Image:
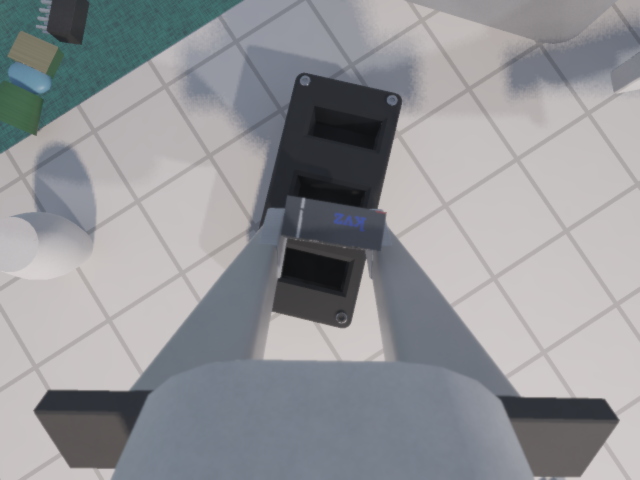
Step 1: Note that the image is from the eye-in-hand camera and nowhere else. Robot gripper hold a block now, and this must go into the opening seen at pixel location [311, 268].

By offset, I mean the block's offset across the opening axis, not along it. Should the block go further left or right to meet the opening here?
left
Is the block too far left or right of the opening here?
right
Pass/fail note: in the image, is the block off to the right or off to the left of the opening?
Off to the right
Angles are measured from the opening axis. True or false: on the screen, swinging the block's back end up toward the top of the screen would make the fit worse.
False
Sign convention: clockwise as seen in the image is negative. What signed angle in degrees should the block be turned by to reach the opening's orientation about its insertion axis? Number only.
-4
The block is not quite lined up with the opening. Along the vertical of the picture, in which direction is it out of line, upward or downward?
Upward
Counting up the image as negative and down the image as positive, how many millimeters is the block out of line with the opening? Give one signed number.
-18.7 mm
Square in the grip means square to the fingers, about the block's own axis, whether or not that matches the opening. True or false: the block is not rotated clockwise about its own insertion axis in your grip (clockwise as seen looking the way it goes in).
False
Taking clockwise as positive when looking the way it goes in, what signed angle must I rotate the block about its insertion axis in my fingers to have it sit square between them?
-9°
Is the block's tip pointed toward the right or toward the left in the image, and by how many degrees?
Toward the left, 4°
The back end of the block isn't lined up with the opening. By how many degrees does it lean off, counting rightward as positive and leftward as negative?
+4°
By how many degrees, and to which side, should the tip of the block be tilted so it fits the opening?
4° to the right
